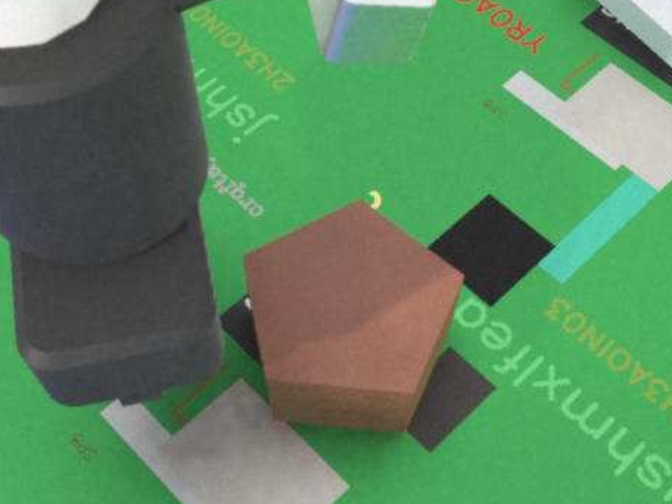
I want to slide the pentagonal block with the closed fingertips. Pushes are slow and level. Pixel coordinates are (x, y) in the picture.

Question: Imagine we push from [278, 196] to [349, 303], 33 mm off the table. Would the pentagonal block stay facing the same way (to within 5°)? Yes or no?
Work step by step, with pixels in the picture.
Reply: In the picture, it goes mostly down.
The center of mass is at [348, 322]. Projected to the push's height, it's at [349, 307].
The push's line passes through the center of mass.
Pushing down, through the center of mass, slides it with almost no turn.
Answer: Yes
